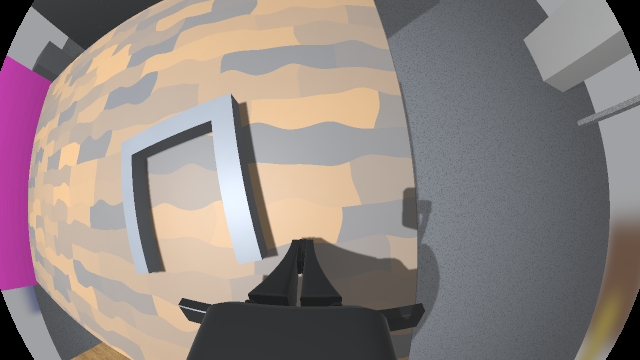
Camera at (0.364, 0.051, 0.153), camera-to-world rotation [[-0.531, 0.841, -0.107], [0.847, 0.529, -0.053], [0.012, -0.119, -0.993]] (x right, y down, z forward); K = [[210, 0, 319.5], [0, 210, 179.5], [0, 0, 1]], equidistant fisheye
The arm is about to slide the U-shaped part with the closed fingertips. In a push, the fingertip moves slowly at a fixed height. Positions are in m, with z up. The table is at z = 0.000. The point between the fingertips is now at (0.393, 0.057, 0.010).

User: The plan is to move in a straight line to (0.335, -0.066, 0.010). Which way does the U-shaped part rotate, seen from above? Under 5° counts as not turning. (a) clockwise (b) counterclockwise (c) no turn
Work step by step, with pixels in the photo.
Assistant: The push goes from (303, 245) to (217, 97).
In the photo, it goes mostly up.
The center of mass is at (174, 174).
The push's line passes right of the center of mass.
Pushing up, right of the center of mass, turns it counterclockwise.
Answer: b

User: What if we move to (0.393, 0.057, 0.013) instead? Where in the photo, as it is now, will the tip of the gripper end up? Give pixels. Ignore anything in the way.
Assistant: (302, 246)
